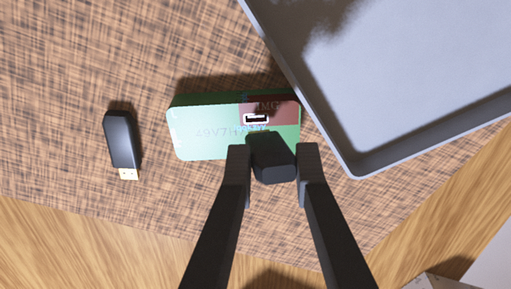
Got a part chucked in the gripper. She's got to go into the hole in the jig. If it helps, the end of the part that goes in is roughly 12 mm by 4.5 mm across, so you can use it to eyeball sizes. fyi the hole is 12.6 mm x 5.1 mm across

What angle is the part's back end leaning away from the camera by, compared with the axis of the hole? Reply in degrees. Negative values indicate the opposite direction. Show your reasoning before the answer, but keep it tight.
Tip at [258, 134]
50 mm back along its center line: [277, 172]
If it were straight, that would be at [261, 200]
The difference has a component of 23.4 px towards the camera
At about 1.77 px/mm, that's 23.4 / 1.77 = 13.2 mm
Its back end leans asin(13.2 / 50) = 15° that way, so its tip points away from the camera
So: -15
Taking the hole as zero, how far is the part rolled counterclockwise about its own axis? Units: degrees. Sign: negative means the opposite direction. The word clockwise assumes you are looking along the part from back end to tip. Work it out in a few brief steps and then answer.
Across its tip, its midline runs from [248, 135] to [269, 132]
Matched to the hole, that would run from [248, 135] to [269, 132]
So it's rolled about 0°
So: 0
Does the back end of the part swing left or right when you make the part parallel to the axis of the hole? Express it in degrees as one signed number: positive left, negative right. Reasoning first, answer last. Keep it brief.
Tip at [258, 134]
50 mm back along its center line: [277, 172]
If it were straight, that would be at [261, 200]
The difference has a component of 16.8 px right
At about 2.44 px/mm, that's 16.8 / 2.44 = 6.9 mm
Its back end leans asin(6.9 / 50) = 8° that way, so its tip points left
So: 8
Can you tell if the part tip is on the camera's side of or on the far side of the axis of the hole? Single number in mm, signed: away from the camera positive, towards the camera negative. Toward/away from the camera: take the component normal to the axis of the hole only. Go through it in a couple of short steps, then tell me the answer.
Tip at [258, 134], hole at [256, 118]
Gap along the axis ≈ 9.8 mm
Pushed straight in, it lands at [258, 124]
Its miss has a component of 6.2 px away from the camera
Scale that way ≈ 1.48 px/mm
Offset = 6.2 / 1.48 = 4.2 mm
So: 4.2
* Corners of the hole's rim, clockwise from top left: [244, 115], [266, 114], [267, 121], [245, 122]
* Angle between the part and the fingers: 23 deg
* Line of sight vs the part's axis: 20 deg
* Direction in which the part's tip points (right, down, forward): [-0.14, -0.34, 0.93]
